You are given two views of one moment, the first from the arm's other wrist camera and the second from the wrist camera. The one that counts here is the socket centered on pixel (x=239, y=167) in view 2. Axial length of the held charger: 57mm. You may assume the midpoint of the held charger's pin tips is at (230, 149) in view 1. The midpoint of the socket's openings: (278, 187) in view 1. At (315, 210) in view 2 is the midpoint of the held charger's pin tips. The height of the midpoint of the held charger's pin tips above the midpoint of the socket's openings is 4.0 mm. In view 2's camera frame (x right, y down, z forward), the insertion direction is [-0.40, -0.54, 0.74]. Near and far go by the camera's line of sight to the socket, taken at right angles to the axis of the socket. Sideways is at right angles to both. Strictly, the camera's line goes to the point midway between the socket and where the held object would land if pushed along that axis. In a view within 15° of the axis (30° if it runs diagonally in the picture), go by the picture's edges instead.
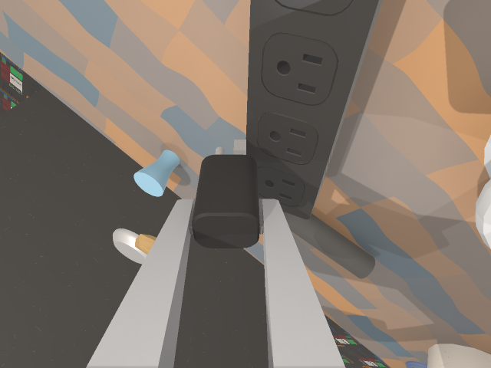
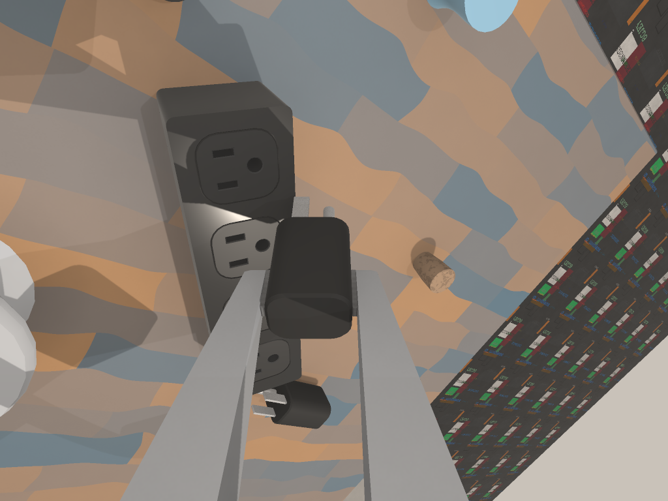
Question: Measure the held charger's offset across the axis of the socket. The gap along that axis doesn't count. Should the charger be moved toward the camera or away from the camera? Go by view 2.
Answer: toward the camera

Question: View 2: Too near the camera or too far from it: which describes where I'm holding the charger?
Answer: Too far from it.

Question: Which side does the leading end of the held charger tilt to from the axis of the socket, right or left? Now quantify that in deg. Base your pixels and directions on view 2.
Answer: 24° right
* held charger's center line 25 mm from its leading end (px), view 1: (229, 180)
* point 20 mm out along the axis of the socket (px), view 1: (265, 212)
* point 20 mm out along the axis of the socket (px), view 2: (253, 191)
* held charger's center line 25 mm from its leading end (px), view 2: (312, 250)
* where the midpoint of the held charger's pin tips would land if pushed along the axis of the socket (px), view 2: (311, 205)
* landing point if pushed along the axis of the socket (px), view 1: (234, 145)
